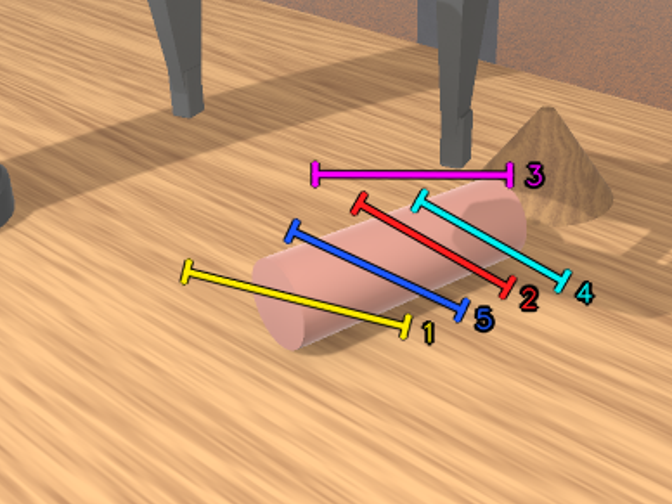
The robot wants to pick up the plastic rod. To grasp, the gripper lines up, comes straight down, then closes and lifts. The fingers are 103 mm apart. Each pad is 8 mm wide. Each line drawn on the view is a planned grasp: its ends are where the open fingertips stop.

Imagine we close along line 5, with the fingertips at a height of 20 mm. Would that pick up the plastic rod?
Yes
